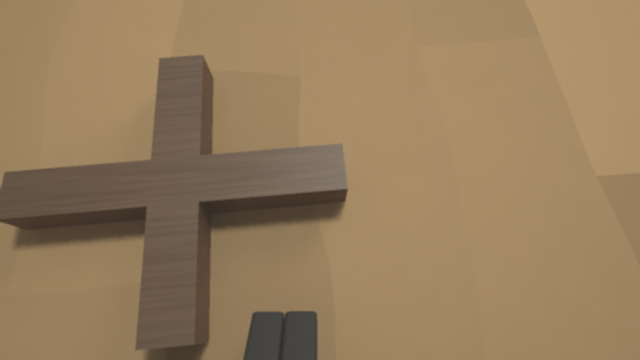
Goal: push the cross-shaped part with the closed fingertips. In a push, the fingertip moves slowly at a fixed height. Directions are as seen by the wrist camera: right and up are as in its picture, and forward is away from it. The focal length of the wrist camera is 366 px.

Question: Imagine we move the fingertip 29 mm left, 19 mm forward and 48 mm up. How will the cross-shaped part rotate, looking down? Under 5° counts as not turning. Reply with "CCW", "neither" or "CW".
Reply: CCW

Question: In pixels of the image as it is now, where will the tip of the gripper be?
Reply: [202, 150]
